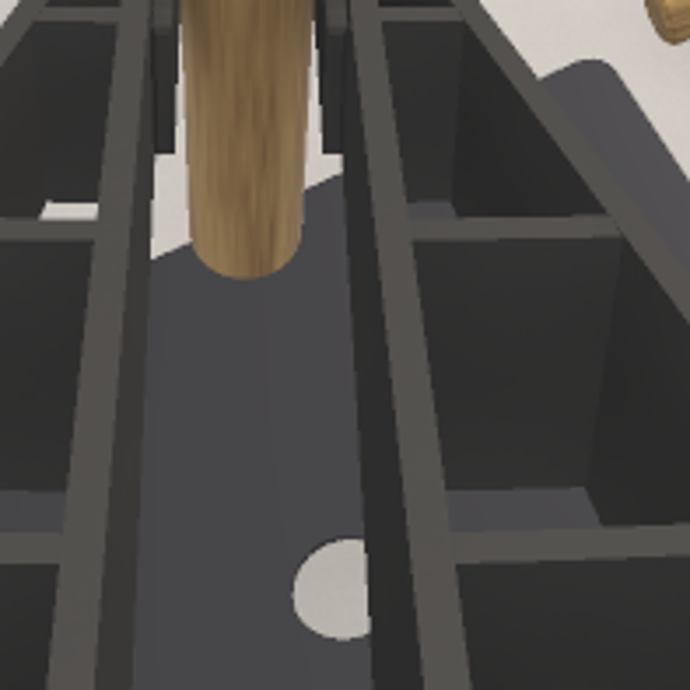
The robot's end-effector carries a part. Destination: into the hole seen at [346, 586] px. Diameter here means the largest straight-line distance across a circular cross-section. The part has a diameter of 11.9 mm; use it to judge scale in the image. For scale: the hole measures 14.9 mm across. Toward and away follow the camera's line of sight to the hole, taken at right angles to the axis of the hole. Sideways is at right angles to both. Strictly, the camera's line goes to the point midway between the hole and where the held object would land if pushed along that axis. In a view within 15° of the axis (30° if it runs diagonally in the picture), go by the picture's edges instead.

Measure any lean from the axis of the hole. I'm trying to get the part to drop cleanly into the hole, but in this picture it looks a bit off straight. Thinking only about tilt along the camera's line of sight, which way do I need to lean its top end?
Away from the camera
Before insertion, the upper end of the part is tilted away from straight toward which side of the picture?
Right
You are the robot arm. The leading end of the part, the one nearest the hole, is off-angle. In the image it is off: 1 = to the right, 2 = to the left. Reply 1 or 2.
2
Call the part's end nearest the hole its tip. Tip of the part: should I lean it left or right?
Right.
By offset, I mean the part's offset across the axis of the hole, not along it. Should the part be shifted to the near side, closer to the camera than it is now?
Yes
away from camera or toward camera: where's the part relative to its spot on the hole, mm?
away from camera, 11.9 mm
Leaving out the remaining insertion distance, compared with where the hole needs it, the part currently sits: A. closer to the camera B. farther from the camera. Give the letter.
B
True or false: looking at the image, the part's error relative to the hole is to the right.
True
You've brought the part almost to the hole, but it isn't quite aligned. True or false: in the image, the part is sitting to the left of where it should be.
False
